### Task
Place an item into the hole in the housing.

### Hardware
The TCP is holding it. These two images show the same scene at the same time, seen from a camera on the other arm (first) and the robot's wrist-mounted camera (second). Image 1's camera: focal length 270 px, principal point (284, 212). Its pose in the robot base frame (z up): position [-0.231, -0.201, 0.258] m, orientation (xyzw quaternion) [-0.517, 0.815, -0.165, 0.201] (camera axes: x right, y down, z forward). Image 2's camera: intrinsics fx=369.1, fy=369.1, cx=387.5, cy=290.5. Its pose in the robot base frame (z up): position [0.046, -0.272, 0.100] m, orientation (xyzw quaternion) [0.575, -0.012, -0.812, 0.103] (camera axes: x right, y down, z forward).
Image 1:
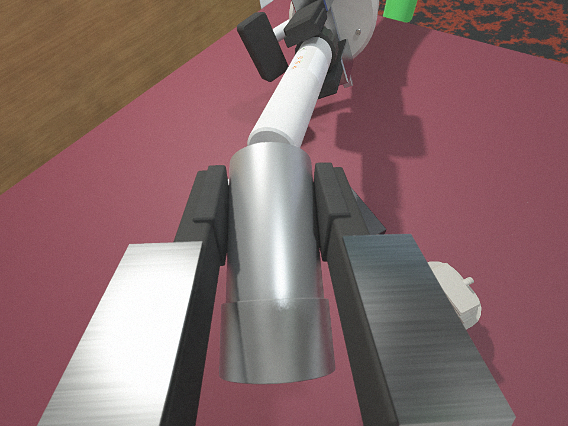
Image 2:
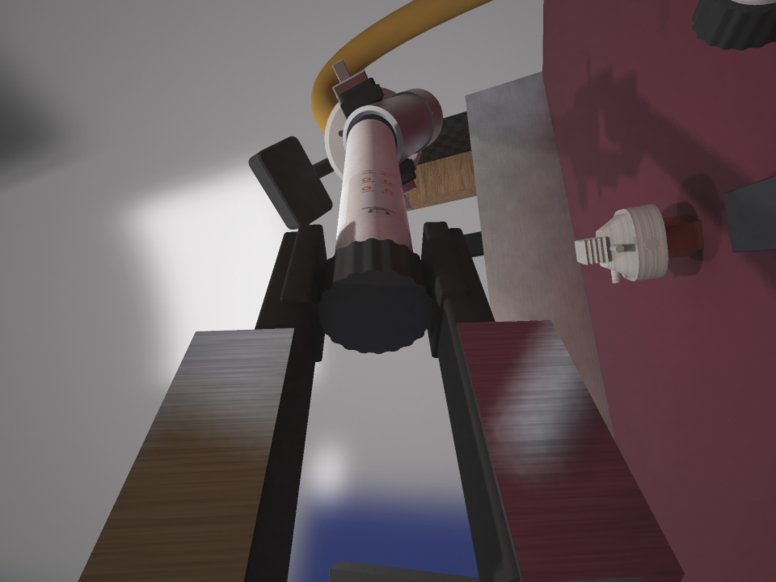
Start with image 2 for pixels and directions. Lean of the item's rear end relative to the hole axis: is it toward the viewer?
Yes
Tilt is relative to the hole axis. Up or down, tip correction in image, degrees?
Down 17°
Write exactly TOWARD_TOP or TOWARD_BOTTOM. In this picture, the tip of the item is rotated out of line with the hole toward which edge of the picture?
TOWARD_TOP
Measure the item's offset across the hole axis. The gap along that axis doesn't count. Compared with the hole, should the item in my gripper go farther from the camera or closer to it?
It should go farther from the camera.
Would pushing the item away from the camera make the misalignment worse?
No
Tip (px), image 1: (271, 151)
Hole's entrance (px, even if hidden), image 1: (270, 166)
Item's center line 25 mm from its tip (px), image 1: (284, 122)
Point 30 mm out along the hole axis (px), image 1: (268, 112)
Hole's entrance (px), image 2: (372, 142)
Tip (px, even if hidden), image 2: (371, 143)
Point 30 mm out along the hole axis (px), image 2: (347, 154)
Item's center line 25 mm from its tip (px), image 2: (371, 162)
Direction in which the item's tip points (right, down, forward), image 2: [-0.04, -0.66, 0.75]
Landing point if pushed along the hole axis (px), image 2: (379, 139)
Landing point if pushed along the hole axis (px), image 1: (272, 171)
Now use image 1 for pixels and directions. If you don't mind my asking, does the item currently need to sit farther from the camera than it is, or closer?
closer
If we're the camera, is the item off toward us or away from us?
away from us
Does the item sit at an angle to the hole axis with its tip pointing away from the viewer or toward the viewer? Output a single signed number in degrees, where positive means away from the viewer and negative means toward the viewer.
-18
